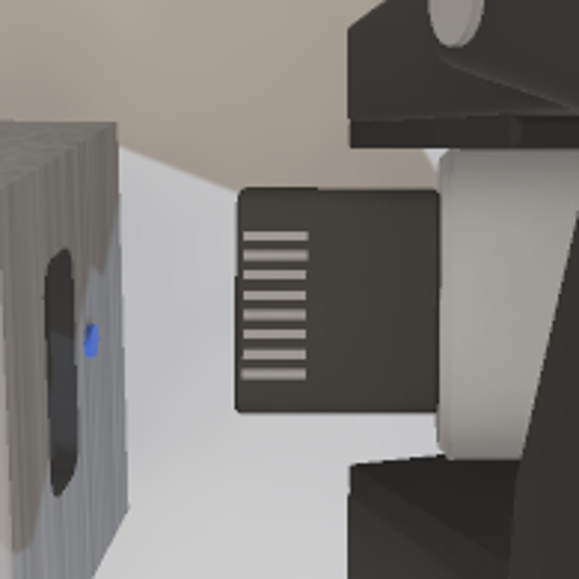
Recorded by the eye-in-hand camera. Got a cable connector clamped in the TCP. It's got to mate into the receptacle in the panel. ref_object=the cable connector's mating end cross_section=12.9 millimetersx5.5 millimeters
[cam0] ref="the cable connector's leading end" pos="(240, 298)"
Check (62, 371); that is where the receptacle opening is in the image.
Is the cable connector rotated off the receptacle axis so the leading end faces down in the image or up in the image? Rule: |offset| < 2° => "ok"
ok
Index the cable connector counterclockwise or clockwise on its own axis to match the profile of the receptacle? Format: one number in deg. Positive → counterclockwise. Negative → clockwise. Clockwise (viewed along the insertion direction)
9
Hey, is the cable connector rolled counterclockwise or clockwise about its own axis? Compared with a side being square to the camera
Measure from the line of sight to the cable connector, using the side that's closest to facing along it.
counterclockwise
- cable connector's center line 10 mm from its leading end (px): (412, 299)
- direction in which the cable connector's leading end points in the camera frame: [-1.00, -0.01, -0.07]
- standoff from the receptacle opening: 9.5 mm
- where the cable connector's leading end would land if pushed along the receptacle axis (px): (75, 298)
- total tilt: 1°
